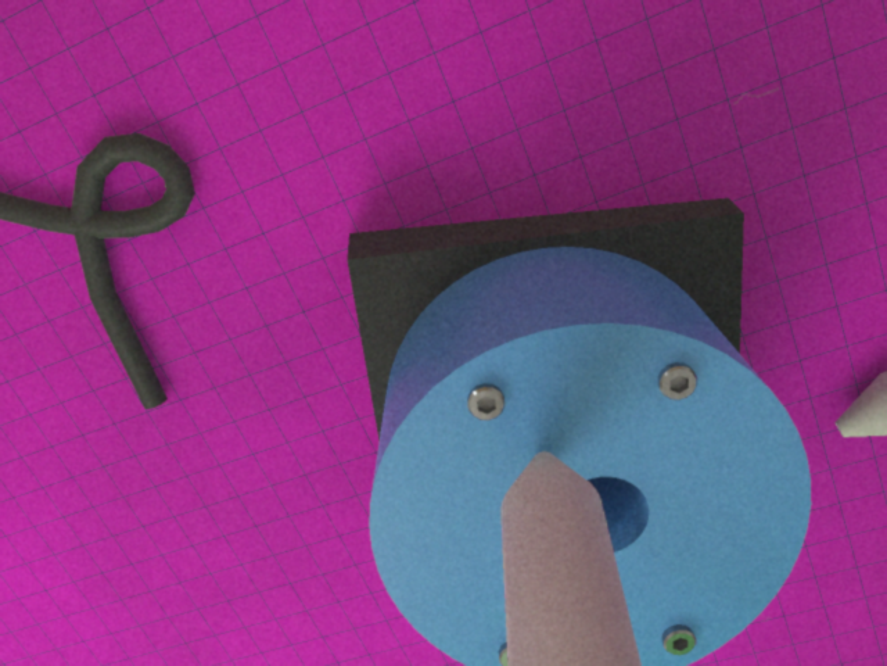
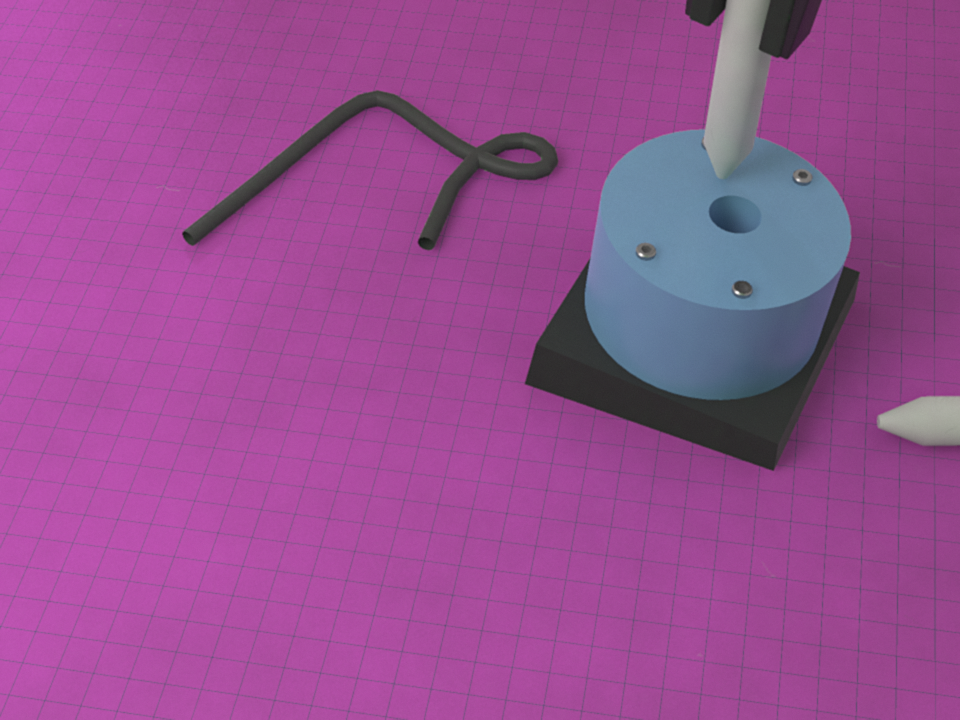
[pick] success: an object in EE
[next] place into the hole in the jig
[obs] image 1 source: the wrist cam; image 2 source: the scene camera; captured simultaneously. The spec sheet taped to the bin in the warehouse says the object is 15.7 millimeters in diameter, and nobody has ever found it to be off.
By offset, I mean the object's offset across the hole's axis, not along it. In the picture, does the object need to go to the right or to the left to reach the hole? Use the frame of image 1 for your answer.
It needs to go to the right.

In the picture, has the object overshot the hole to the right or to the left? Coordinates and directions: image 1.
It has overshot to the left.

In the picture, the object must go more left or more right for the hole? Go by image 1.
More right

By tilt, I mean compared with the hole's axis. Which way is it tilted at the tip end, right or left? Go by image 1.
right

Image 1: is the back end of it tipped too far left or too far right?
left

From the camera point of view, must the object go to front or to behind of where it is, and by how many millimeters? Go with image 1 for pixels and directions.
To behind, 14.9 mm

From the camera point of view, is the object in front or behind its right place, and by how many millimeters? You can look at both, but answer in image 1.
In front, 14.9 mm

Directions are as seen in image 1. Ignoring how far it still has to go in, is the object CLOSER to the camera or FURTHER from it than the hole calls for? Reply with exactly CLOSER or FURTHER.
CLOSER
